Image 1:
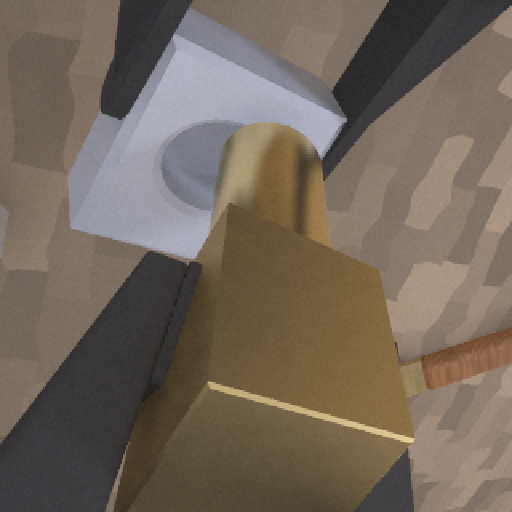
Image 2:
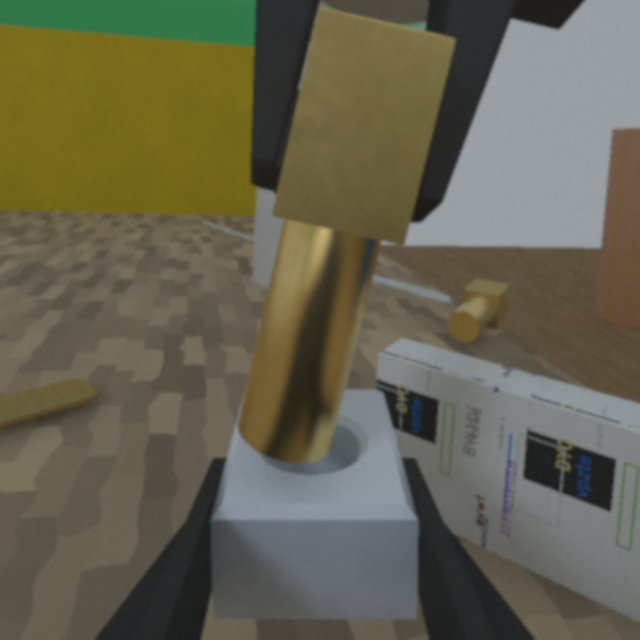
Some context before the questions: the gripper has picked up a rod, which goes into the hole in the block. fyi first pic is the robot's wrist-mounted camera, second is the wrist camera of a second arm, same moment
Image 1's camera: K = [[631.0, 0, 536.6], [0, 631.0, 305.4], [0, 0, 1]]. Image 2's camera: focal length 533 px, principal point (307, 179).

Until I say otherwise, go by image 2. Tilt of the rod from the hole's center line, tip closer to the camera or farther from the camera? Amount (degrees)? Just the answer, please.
farther, 1 degree
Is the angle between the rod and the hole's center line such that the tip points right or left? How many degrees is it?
left, 13 degrees
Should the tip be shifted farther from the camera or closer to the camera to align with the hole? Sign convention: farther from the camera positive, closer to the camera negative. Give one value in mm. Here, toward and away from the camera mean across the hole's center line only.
10.2
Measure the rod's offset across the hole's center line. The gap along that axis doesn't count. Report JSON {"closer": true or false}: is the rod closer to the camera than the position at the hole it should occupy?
{"closer": true}
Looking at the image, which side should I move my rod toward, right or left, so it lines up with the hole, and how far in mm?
Right, 6.6 mm
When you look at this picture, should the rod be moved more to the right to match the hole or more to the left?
right
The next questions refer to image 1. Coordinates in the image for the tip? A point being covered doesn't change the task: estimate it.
(272, 167)
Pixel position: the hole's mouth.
(221, 173)
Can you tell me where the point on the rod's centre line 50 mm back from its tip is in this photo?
(271, 286)
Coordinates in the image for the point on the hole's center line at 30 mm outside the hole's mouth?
(244, 248)
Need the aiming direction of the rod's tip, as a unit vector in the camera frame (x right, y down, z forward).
[-0.30, -0.60, 0.74]
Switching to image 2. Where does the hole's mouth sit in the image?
(311, 439)
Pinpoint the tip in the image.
(284, 432)
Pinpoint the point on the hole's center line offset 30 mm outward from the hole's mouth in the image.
(310, 326)
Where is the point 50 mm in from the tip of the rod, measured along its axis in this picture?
(332, 229)
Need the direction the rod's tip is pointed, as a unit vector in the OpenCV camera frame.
[-0.22, 0.97, 0.09]
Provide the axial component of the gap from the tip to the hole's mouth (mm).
7.9 mm
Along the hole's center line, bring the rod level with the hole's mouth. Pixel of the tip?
(285, 463)
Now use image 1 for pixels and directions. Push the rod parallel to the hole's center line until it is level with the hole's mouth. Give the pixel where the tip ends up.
(265, 150)
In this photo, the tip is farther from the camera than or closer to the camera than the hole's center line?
closer
